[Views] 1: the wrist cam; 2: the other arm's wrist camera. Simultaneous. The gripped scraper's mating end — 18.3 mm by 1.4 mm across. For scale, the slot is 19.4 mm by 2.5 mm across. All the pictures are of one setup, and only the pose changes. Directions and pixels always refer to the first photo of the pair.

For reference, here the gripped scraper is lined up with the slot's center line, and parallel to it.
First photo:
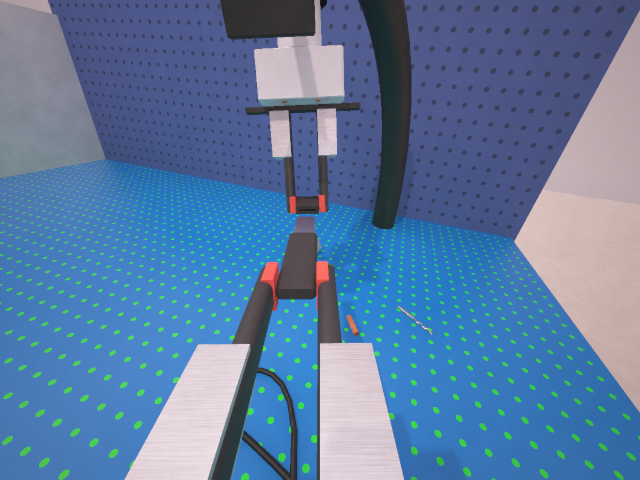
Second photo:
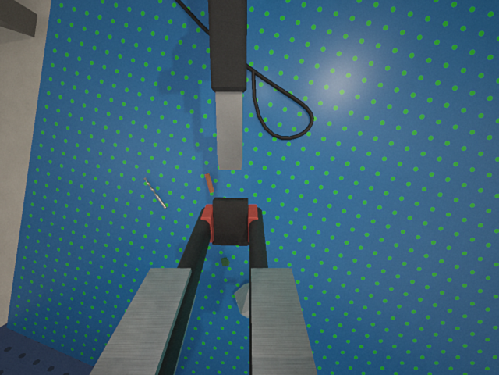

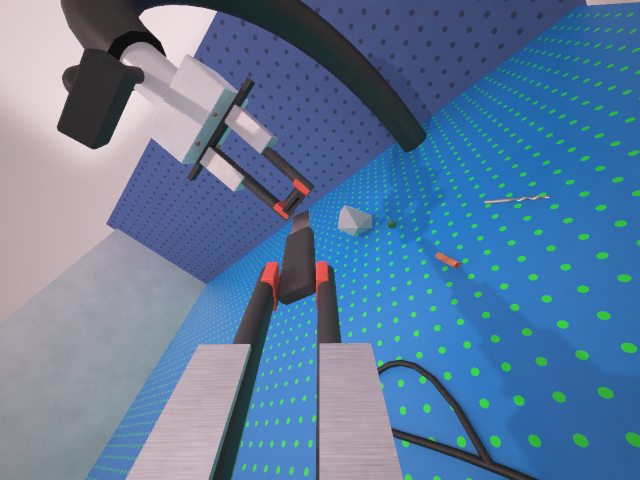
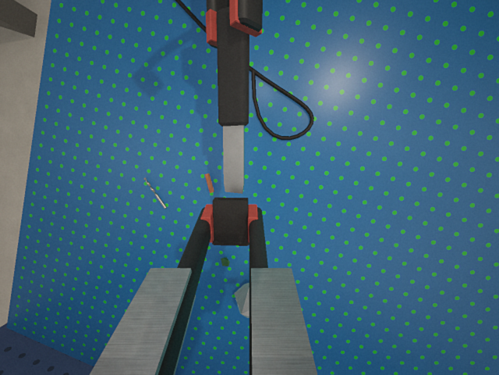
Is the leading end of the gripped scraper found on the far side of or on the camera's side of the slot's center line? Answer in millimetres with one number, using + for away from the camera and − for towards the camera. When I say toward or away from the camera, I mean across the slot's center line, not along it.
6.5
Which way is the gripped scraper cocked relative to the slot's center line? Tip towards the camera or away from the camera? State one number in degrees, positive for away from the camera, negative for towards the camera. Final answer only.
-1
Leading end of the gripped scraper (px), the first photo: (301, 212)
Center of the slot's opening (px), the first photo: (293, 204)
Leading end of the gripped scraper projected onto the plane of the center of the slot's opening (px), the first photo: (301, 212)
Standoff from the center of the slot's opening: 2.1 mm

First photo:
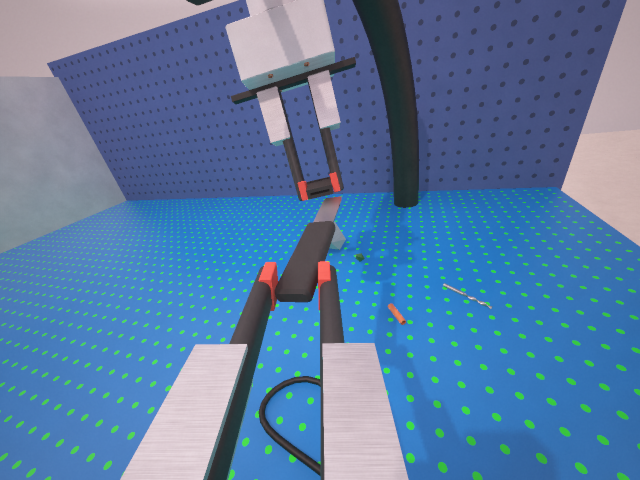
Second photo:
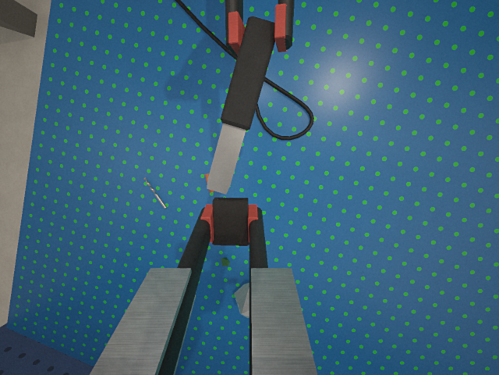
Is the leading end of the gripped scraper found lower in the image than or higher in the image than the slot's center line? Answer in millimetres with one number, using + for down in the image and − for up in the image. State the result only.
4.4
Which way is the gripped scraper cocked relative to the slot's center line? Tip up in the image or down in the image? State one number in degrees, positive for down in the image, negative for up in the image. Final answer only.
-12
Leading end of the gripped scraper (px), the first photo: (333, 197)
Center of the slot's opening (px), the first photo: (319, 192)
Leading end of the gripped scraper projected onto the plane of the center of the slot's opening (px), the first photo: (333, 196)
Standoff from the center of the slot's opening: 4.1 mm
